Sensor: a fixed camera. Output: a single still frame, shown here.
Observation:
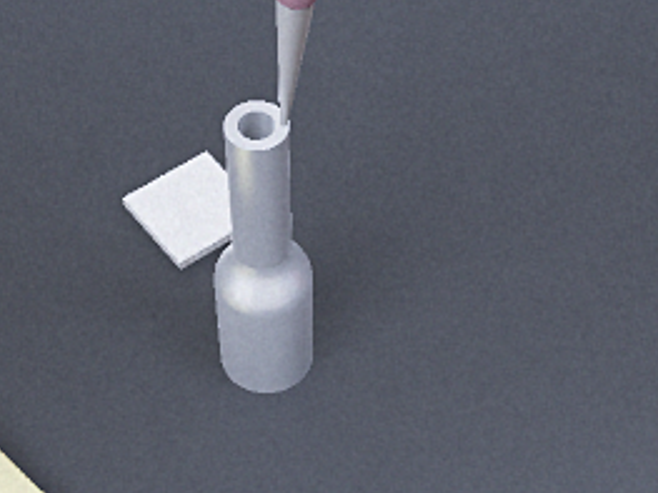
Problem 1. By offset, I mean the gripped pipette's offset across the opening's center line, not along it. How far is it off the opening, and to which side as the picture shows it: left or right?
7.0 mm to the right
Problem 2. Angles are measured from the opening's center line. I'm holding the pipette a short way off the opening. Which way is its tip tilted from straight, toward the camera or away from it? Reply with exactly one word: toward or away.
away
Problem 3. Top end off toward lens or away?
toward
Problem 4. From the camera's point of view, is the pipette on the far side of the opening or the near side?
The near side
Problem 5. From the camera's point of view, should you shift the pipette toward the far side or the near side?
The far side
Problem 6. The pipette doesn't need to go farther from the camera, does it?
Yes, it does.
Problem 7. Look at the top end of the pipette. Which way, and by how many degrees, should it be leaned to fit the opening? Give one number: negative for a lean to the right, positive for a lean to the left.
+4°
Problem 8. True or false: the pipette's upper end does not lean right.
false
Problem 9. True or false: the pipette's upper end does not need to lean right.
true
